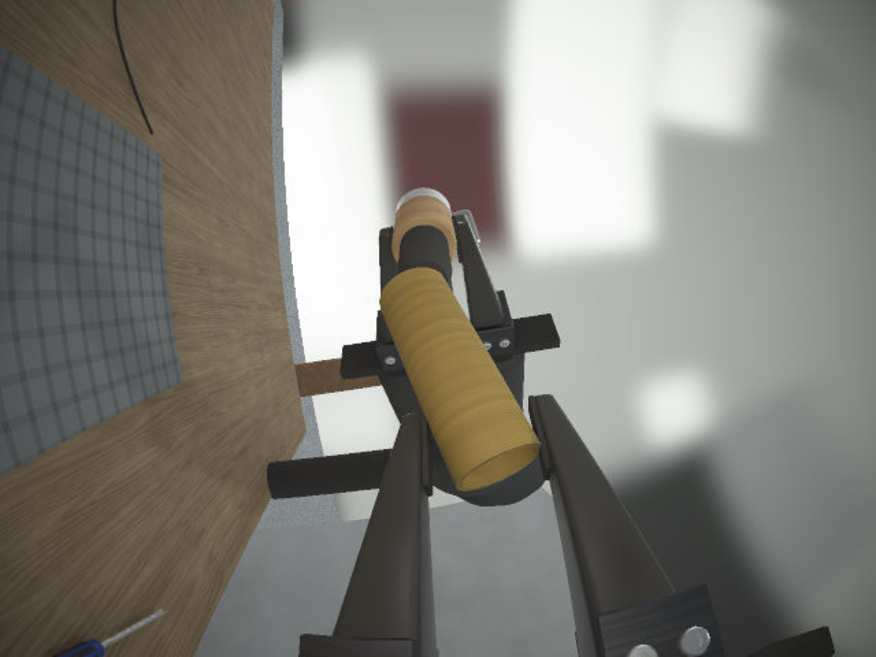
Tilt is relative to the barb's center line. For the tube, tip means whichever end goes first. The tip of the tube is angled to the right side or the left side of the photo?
It is angled to the left side.
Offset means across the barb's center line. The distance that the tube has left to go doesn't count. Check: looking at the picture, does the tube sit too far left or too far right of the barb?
Too far left
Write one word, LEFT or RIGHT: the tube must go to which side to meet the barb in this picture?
RIGHT
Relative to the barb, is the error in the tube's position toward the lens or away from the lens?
Away from the lens
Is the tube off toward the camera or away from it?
away
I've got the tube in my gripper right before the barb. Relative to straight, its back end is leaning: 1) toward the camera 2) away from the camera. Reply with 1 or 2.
2
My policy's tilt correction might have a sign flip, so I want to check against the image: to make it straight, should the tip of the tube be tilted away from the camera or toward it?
The tip should be tilted away from the camera.
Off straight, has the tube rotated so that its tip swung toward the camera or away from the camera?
Toward the camera
